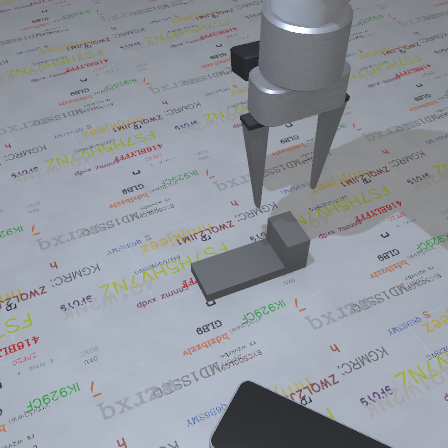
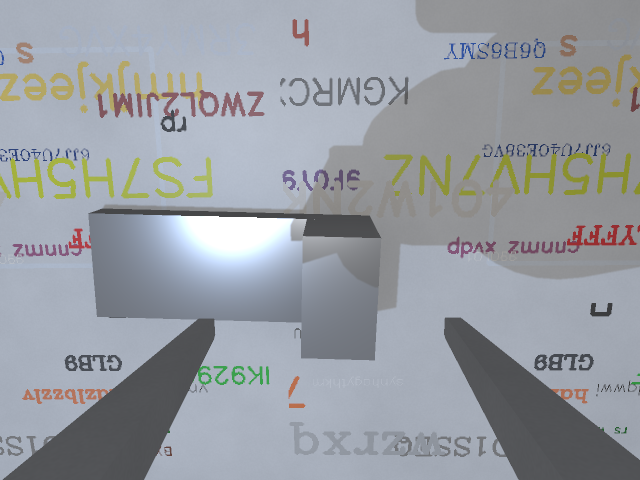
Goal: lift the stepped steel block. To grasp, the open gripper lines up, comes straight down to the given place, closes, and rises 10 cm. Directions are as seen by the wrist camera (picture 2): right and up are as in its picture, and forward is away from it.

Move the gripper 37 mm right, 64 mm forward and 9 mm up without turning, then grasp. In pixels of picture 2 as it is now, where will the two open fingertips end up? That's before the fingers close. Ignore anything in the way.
(341, 275) and (495, 274)

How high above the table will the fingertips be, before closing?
25 mm

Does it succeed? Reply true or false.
false
